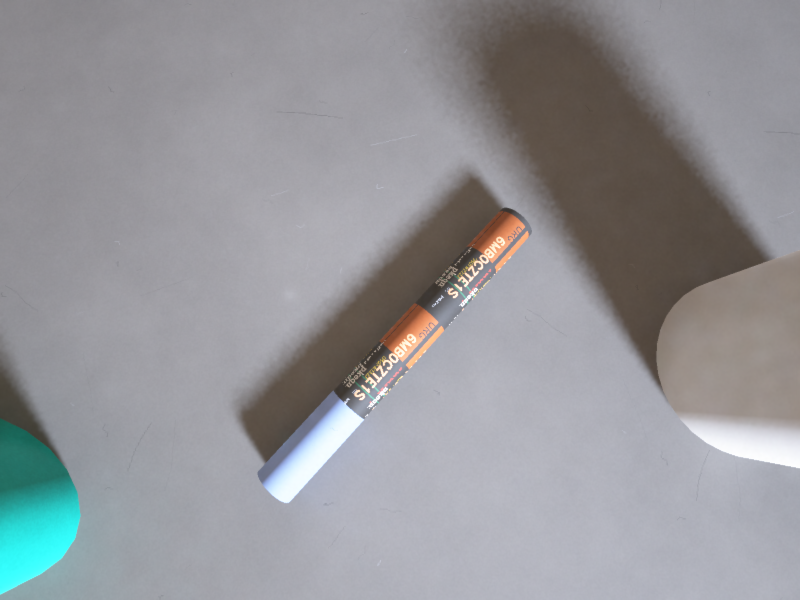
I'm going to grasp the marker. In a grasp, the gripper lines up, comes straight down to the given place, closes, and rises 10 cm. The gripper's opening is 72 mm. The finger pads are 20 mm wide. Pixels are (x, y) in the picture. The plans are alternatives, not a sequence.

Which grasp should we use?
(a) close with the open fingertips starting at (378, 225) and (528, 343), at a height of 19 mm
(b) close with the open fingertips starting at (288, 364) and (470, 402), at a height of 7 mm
(b)

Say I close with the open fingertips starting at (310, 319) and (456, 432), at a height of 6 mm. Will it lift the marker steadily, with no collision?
Yes

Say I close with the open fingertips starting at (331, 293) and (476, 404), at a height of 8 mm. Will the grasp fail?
No

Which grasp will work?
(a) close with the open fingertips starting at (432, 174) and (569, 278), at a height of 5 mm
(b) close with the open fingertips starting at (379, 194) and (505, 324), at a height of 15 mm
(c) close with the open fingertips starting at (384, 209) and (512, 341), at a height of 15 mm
(a)

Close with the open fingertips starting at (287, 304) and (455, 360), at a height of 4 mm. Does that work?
Yes

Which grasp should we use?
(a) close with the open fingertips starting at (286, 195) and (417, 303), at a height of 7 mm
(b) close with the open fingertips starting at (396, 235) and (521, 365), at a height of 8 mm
(b)
